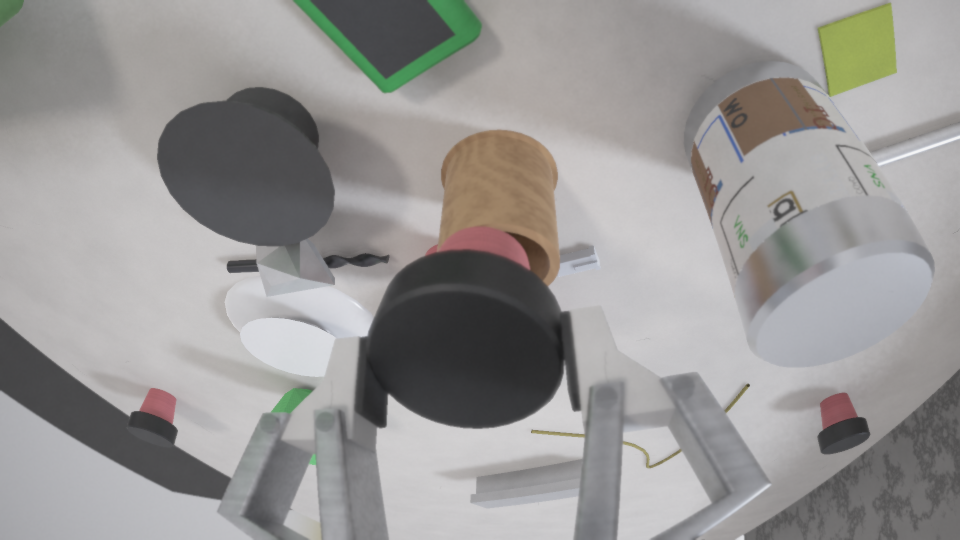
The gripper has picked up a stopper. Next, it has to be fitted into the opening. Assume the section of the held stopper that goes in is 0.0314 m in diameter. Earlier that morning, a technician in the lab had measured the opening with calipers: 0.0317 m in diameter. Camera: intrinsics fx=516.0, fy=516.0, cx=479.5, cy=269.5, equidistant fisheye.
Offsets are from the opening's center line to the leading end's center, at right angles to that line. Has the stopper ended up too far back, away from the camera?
No
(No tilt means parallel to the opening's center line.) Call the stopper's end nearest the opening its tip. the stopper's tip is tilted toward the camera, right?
no
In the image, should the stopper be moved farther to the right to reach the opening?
Yes
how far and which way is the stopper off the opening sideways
4.5 mm left
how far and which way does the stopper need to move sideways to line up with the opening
4.5 mm right
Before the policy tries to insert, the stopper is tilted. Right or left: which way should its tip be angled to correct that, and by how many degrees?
Left, 5 degrees
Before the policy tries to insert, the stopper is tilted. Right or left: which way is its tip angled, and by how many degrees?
Right, 5 degrees
